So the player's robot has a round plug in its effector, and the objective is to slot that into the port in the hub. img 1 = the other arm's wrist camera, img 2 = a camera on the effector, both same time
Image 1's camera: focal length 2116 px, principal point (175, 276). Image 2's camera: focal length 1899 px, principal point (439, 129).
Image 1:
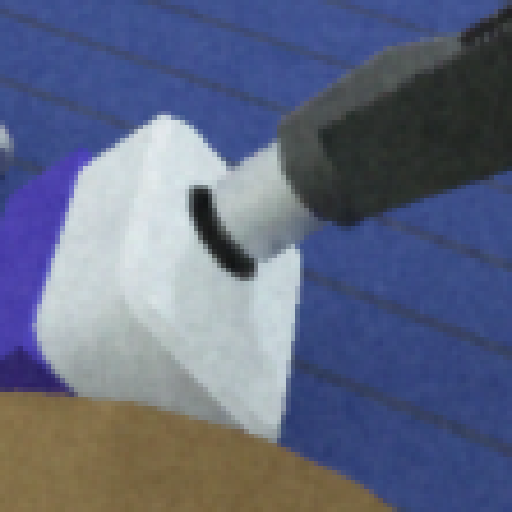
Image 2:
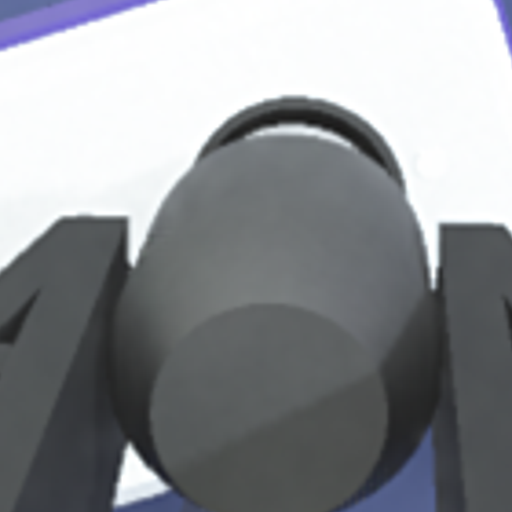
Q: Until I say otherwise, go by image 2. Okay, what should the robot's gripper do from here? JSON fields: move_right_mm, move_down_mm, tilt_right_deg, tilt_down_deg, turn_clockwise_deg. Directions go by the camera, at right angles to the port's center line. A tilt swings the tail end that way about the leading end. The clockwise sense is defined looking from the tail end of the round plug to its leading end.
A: {"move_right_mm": 0.1, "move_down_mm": -0.2, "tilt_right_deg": -1, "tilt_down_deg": 0, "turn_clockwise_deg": 0}
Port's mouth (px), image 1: (222, 232)
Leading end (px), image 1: (232, 227)
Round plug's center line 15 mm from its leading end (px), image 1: (324, 168)
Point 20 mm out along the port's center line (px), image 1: (344, 153)
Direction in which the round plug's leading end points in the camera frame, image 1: [-0.76, 0.49, 0.43]
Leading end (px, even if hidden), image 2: (293, 213)
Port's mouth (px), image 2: (296, 204)
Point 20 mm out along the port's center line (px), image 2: (282, 291)
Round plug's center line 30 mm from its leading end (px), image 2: (275, 361)
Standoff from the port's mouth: 1.6 mm
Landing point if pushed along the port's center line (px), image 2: (294, 207)
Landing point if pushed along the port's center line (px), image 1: (223, 233)
